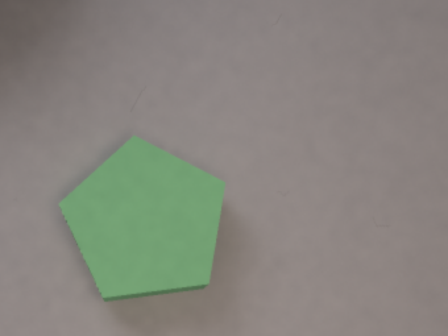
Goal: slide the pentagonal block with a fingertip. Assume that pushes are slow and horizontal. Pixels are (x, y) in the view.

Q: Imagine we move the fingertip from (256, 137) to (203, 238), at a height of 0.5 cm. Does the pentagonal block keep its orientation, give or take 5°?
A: No

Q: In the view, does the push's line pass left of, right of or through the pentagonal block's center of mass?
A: Right of it

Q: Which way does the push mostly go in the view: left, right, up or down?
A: down
